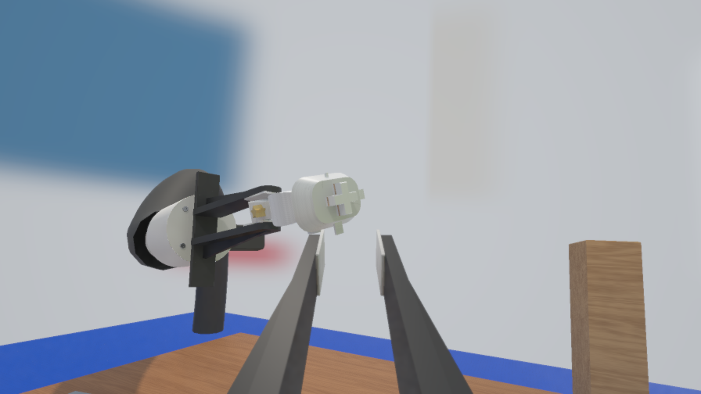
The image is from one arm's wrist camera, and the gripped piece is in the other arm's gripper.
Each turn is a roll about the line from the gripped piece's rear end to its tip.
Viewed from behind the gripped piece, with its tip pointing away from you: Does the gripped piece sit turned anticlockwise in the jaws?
No
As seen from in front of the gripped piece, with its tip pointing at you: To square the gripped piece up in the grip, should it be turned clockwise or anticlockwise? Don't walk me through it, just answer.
Clockwise
